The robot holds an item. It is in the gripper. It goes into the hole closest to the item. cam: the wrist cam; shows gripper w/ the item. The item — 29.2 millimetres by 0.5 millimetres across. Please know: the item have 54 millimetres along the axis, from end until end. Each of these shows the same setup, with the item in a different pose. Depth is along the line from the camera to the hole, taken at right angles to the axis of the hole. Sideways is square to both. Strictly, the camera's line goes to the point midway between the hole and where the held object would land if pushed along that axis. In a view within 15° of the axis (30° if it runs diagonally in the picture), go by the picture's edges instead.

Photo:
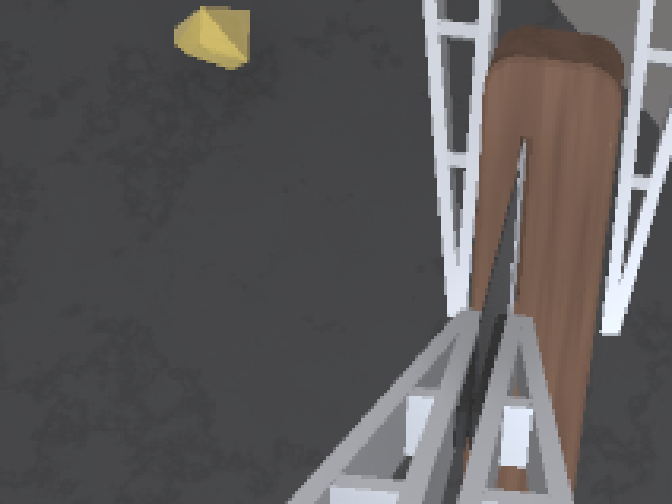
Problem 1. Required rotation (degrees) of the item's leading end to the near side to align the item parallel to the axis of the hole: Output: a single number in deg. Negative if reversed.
0

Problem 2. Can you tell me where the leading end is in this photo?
(519, 224)

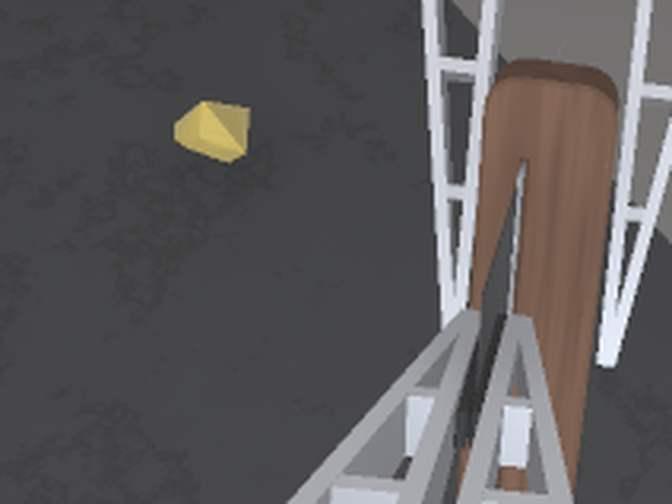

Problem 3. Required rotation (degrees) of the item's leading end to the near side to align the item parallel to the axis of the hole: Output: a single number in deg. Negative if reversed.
0

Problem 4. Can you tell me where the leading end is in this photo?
(516, 247)

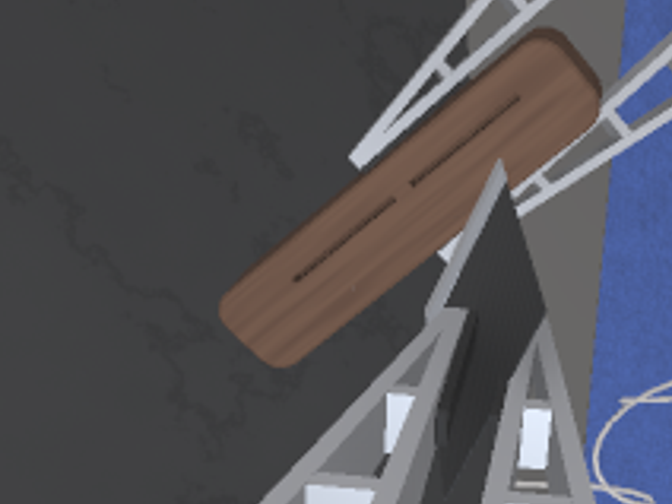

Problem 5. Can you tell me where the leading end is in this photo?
(462, 236)

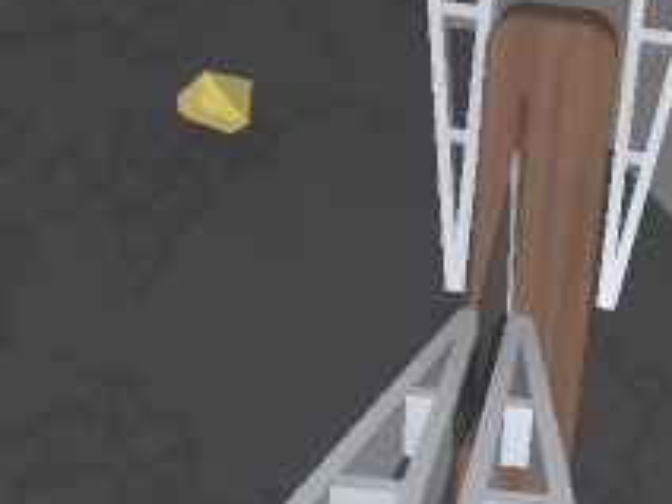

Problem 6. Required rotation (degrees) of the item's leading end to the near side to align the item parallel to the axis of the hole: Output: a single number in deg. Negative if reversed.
-3

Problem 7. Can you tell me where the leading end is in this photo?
(513, 235)

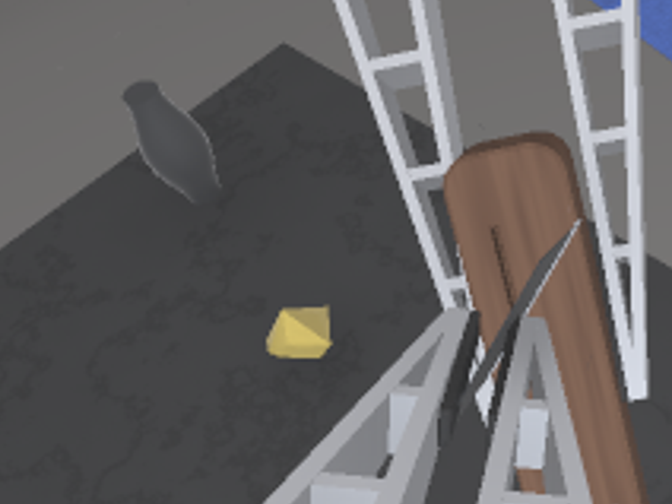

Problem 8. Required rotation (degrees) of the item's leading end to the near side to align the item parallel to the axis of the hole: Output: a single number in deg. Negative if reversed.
+6

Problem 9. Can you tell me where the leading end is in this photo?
(537, 294)

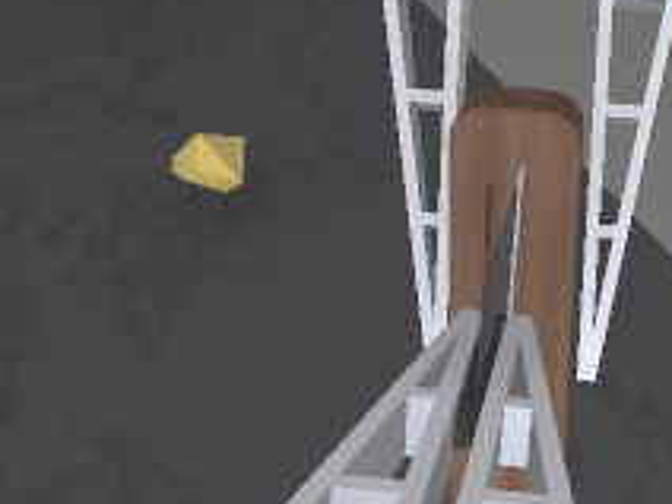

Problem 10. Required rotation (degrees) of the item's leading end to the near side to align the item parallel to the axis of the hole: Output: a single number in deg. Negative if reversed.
0

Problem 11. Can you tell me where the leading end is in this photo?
(516, 247)

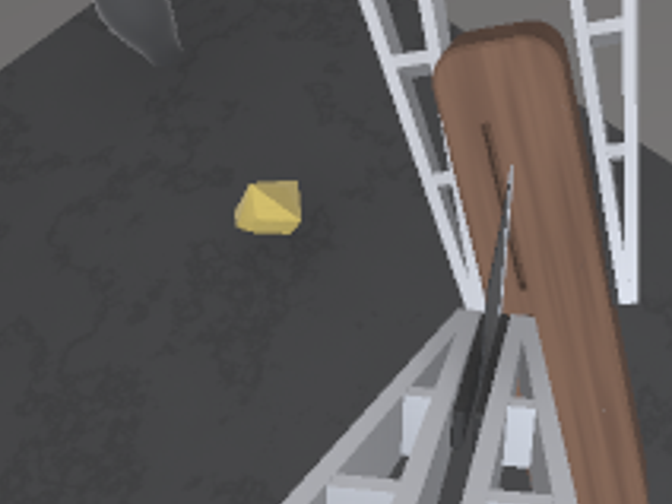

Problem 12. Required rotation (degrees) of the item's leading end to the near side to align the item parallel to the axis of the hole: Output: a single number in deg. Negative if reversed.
+1

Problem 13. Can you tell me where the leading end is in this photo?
(505, 249)

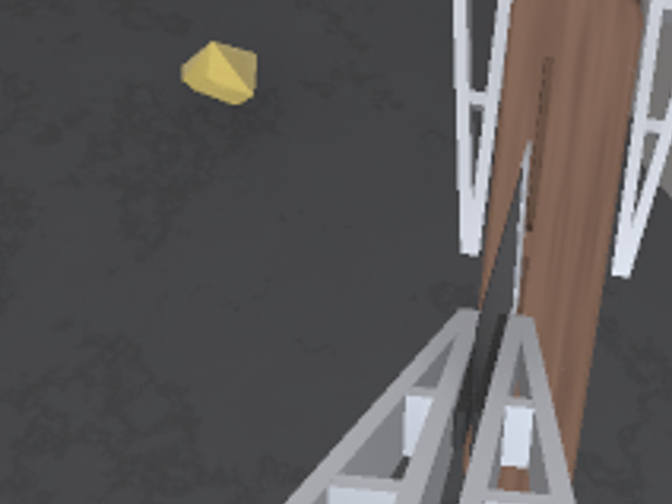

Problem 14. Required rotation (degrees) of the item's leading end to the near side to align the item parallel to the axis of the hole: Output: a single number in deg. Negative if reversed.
-8

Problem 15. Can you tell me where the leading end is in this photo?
(523, 224)
